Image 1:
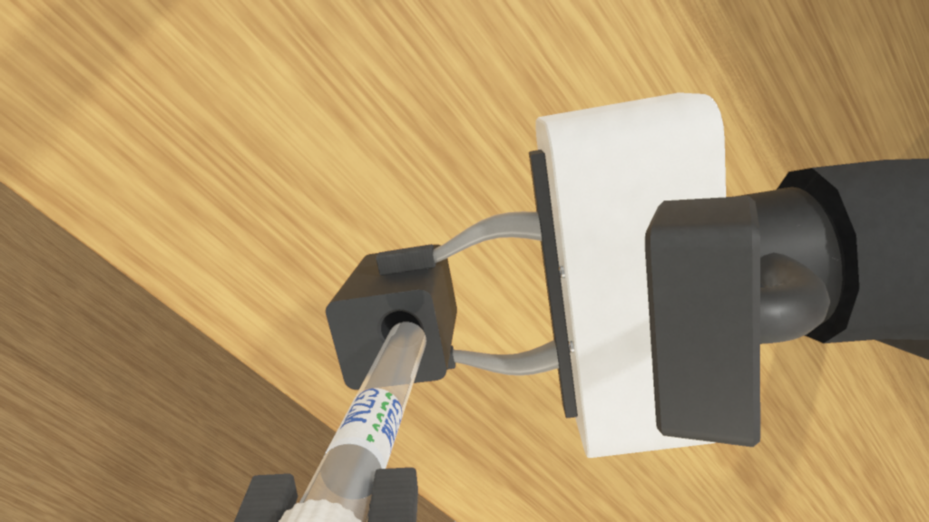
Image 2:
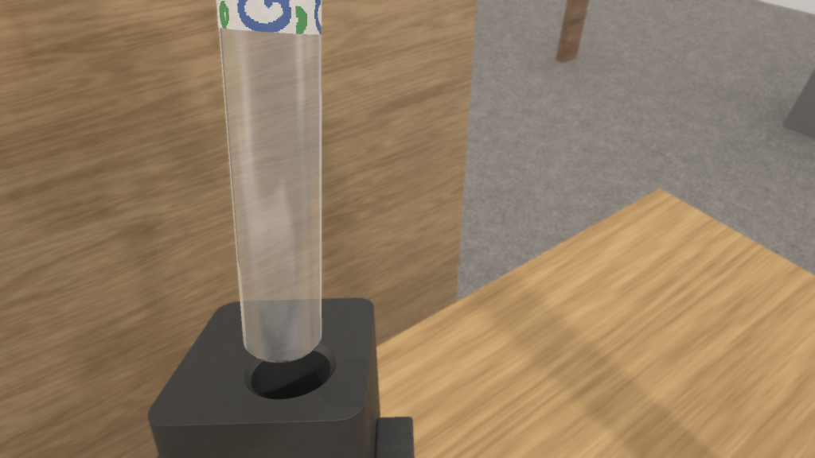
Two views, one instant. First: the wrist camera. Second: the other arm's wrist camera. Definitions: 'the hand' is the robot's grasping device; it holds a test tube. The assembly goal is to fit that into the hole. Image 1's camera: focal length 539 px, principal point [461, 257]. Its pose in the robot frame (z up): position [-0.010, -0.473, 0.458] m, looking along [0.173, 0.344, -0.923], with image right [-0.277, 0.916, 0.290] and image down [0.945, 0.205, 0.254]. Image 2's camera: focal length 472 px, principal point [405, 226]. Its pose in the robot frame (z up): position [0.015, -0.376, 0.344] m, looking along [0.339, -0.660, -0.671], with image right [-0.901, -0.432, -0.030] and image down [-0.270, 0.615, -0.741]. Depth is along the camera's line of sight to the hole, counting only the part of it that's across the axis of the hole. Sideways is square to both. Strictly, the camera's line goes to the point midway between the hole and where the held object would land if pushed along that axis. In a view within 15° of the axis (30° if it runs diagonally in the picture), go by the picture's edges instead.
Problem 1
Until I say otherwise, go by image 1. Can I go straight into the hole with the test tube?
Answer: Not yet. Swing the test tube's rear end 5 degrees to the far side, pivoting on its tip. Shift the test tube 3.8 mm left and 3.1 mm to the far side. Then slide it straight in.
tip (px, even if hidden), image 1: [407, 339]
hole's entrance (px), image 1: [400, 330]
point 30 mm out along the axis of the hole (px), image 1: [386, 367]
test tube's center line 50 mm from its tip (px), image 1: [381, 400]
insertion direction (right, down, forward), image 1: [0.06, -0.32, 0.95]
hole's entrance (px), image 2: [290, 367]
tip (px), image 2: [283, 340]
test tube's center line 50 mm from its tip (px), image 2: [273, 77]
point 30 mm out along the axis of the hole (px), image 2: [272, 239]
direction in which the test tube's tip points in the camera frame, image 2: [-0.07, 0.92, 0.38]
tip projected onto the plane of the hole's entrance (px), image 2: [289, 382]
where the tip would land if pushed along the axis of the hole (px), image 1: [411, 327]
